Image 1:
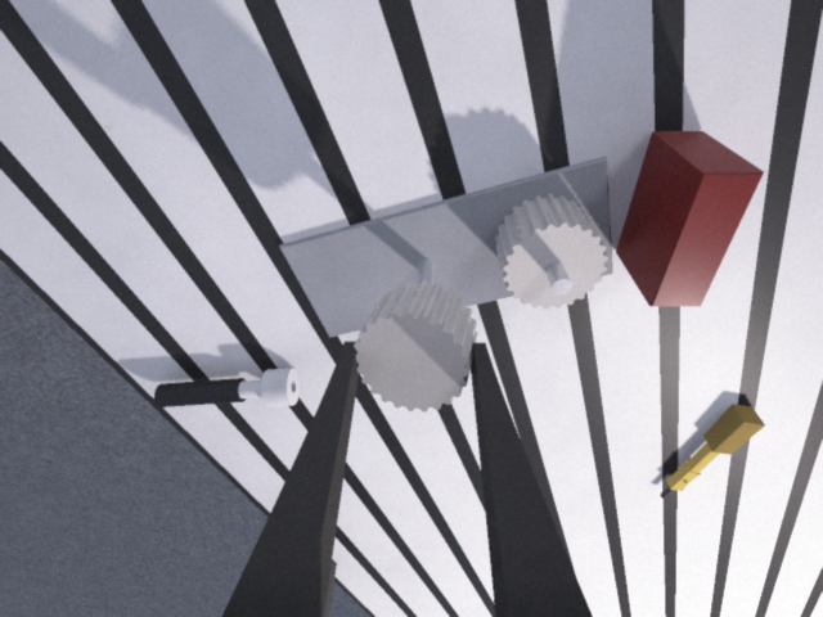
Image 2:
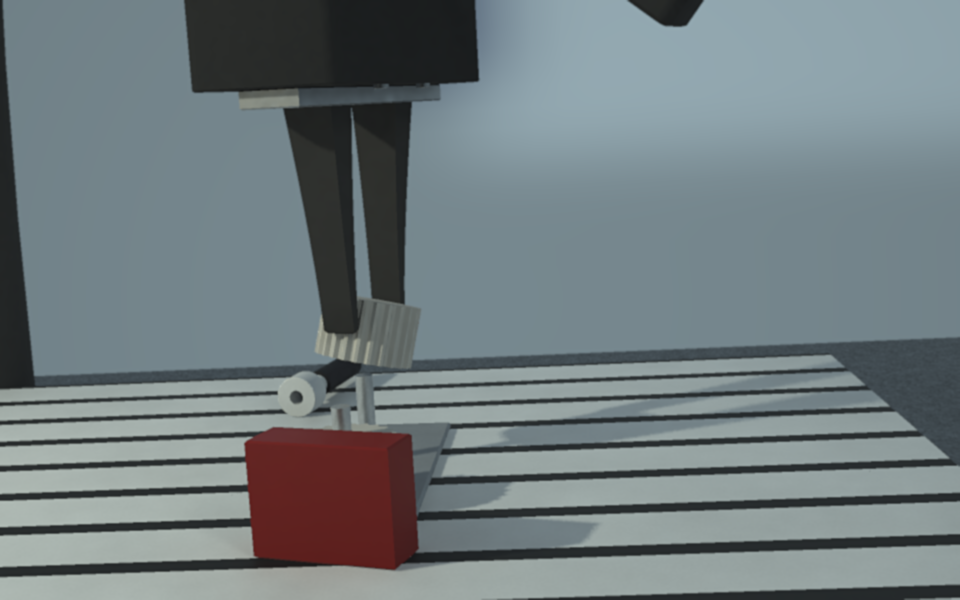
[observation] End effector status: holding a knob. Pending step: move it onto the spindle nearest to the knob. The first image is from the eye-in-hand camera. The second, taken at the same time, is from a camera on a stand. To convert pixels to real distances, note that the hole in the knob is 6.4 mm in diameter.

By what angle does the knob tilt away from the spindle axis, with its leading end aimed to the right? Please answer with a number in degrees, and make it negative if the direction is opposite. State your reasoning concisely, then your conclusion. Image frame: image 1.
Leading end at [425, 328]
20 mm back along its center line: [410, 363]
If it were straight, that would be at [425, 373]
The difference has a component of 14.4 px to the left
At about 3.49 px/mm, that's 14.4 / 3.49 = 4.1 mm
Its back end leans asin(4.1 / 20) = 12° that way, so its leading end points to the right
Answer: 12
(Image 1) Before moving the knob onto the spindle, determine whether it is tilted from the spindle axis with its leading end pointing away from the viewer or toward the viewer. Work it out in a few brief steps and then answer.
Leading end at [425, 328]
20 mm back along its center line: [410, 363]
If it were straight, that would be at [425, 373]
The difference has a component of 8.0 px toward the viewer
At about 2.46 px/mm, that's 8.0 / 2.46 = 3.3 mm
Its back end leans asin(3.3 / 20) = 9° that way, so its leading end points away from the viewer
Answer: Away
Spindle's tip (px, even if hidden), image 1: [425, 317]
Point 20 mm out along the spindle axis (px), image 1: [425, 360]
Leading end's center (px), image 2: [363, 359]
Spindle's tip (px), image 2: [363, 374]
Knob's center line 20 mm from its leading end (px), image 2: [373, 302]
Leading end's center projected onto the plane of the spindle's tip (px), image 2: [364, 374]
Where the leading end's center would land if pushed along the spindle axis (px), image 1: [425, 317]
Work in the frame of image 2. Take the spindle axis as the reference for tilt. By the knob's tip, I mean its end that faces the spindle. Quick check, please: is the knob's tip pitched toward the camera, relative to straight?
Yes
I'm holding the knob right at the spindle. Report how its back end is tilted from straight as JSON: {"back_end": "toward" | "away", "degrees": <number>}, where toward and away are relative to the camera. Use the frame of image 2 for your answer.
{"back_end": "away", "degrees": 7}
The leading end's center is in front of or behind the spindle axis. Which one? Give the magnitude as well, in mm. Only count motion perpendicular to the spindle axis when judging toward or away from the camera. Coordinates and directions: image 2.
0.0 mm
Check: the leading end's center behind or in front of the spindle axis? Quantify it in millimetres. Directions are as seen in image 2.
0.0 mm
